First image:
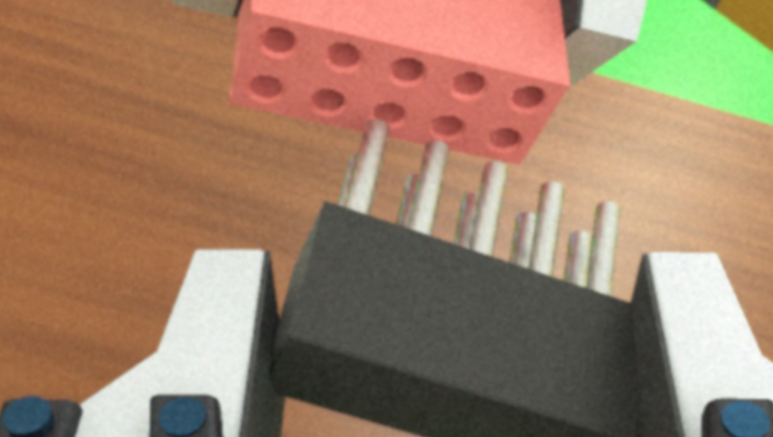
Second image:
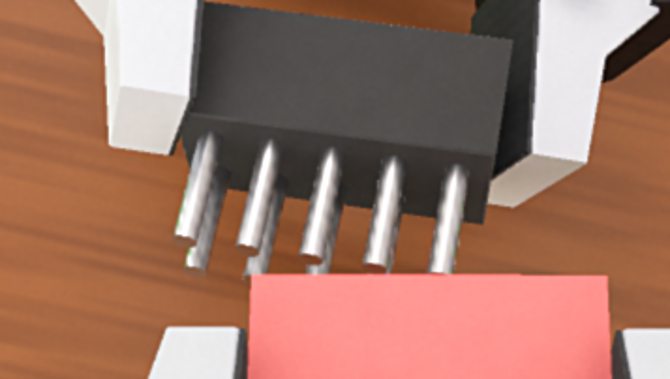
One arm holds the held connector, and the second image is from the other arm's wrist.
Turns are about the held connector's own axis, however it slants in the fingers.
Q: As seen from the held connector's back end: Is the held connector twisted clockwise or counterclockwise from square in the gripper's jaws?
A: Clockwise
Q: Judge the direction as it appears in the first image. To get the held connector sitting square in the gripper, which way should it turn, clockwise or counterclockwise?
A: Counterclockwise
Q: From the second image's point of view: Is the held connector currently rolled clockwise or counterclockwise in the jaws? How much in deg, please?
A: Counterclockwise, 18°
